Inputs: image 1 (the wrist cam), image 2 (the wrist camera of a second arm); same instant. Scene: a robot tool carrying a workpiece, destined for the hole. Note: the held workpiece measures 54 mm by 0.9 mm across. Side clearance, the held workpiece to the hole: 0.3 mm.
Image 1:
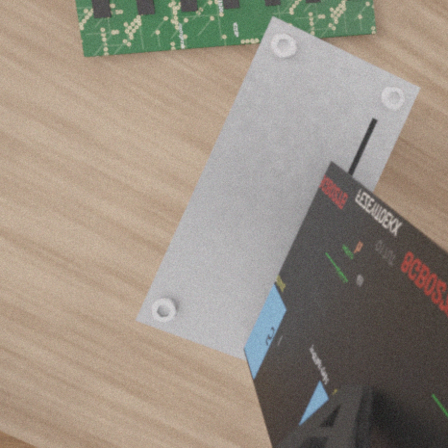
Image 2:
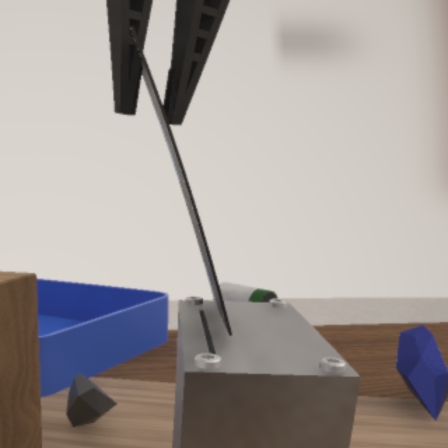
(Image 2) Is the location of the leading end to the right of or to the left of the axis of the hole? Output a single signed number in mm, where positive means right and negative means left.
5
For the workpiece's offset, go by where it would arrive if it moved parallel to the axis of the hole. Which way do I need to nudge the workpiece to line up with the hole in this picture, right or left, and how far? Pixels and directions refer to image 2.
Left, 5 mm
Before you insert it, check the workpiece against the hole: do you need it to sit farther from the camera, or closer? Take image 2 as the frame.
Closer
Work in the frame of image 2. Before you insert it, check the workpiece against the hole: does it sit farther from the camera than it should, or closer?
Farther
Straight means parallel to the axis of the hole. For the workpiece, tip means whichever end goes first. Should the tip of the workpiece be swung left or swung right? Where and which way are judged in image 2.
It should be swung left.
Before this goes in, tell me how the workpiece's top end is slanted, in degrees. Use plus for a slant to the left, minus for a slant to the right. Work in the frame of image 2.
+17°
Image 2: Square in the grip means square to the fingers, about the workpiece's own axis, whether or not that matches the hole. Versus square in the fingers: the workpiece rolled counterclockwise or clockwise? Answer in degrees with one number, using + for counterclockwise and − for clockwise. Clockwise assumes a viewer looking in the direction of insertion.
-28
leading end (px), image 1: (288, 255)
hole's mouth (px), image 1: (331, 214)
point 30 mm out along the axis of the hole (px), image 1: (336, 240)
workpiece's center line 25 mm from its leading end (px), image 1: (313, 298)
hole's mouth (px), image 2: (206, 329)
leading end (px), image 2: (222, 316)
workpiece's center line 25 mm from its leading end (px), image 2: (200, 238)
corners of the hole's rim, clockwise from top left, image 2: (199, 310), (203, 310), (216, 355), (210, 355)
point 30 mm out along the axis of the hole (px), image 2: (209, 224)
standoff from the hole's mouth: 1 mm
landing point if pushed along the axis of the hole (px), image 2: (222, 319)
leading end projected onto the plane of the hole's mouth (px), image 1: (288, 255)
